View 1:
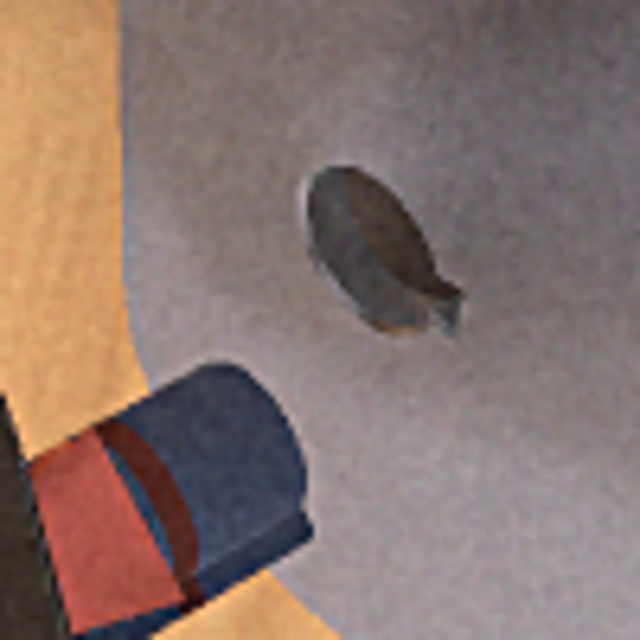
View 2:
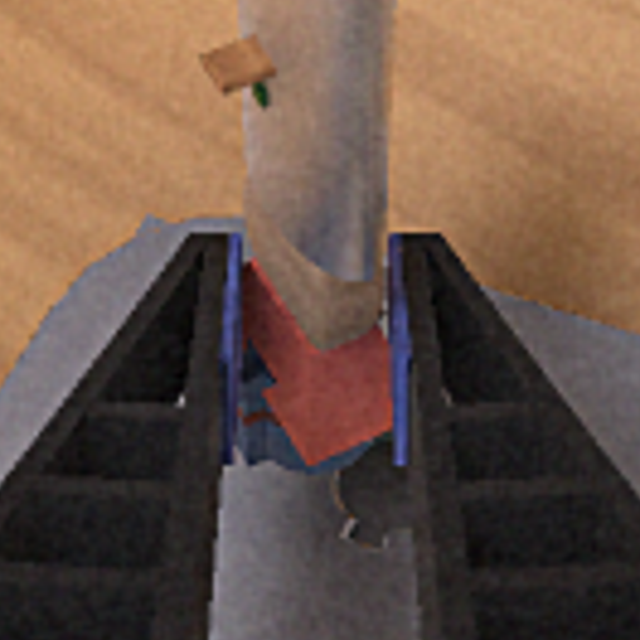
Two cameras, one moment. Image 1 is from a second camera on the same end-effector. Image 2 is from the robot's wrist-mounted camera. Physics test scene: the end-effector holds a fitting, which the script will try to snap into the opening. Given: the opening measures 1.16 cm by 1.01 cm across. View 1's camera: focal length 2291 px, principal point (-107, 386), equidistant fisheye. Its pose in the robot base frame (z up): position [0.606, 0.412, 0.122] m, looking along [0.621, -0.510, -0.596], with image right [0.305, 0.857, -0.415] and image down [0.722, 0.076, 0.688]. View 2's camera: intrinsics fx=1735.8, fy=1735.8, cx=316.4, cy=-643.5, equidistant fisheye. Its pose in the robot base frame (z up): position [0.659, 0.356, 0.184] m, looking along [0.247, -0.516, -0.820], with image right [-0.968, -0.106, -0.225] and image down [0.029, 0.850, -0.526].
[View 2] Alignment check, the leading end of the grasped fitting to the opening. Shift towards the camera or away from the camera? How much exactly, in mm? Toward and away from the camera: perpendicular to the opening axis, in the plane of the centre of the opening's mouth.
Towards, 1 mm

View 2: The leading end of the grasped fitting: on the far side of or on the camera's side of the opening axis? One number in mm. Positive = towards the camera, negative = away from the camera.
-1

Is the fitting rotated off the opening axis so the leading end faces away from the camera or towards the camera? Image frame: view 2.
Towards

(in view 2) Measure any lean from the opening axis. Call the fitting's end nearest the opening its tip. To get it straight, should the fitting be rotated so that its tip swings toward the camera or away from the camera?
Away from the camera

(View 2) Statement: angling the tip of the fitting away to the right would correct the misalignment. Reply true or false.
true

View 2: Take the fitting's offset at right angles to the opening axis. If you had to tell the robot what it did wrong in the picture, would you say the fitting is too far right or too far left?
I'd say it's too far left.

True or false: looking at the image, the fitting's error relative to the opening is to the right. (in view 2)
False

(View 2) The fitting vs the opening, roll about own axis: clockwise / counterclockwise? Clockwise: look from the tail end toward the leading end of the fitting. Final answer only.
Clockwise

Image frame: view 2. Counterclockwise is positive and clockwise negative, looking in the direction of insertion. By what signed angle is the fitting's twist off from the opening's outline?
-37°
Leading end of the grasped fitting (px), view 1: (254, 436)
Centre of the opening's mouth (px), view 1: (366, 250)
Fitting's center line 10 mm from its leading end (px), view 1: (106, 521)
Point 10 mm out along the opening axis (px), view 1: (237, 338)
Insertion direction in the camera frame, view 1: [0.78, -0.49, 0.37]
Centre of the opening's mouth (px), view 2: (395, 476)
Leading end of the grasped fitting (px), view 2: (313, 425)
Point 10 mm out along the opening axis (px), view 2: (394, 433)
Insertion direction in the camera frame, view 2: [0.04, 0.85, 0.53]
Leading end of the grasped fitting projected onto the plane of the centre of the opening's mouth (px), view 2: (318, 469)
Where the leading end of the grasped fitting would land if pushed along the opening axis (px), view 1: (382, 345)

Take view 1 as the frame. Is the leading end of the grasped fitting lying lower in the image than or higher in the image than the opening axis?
Lower

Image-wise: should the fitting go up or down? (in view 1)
Up
